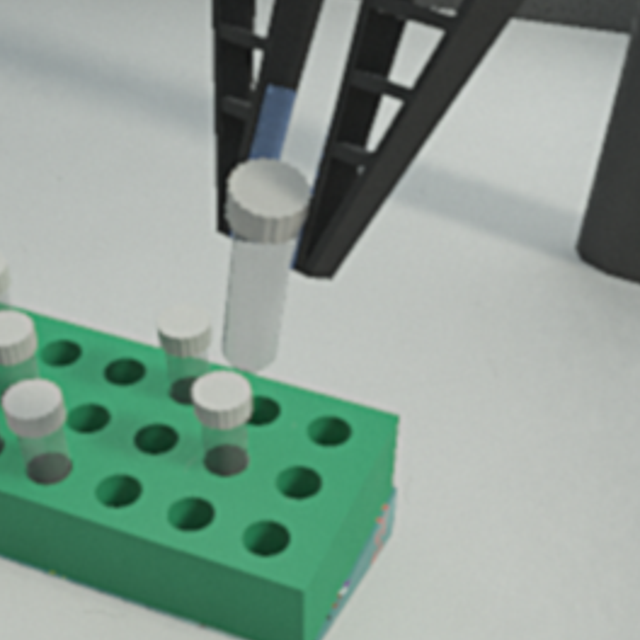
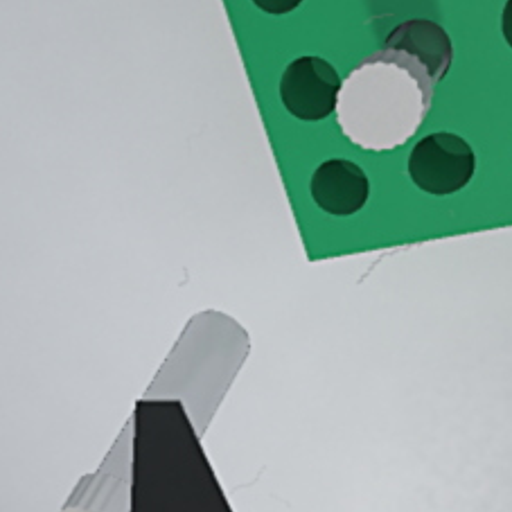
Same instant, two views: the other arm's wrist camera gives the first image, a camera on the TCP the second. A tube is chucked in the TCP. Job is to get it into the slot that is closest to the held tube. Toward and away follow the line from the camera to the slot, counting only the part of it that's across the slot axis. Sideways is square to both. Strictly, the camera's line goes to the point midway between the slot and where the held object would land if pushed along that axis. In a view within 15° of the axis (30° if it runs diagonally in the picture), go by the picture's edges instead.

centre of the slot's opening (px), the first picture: [266, 538]
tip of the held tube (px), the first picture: [248, 352]
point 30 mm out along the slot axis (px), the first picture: [262, 440]
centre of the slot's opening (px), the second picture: [339, 187]
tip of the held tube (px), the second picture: [220, 333]
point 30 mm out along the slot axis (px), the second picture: [283, 267]
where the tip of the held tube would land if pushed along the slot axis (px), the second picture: [331, 180]
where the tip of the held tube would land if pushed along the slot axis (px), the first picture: [257, 539]
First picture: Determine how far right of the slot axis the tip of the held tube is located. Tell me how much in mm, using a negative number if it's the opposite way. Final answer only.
-2.1
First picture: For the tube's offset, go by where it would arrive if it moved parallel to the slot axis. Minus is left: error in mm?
-2.1 mm
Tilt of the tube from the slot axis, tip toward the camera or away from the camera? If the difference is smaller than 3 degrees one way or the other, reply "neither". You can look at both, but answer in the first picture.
away
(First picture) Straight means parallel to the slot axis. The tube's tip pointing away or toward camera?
away
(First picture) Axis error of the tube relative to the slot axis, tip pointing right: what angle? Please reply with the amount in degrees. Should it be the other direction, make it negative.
-7
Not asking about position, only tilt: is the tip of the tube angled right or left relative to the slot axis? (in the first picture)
left
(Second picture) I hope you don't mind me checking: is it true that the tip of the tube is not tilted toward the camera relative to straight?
No
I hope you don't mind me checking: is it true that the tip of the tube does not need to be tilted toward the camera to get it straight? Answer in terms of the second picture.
Yes
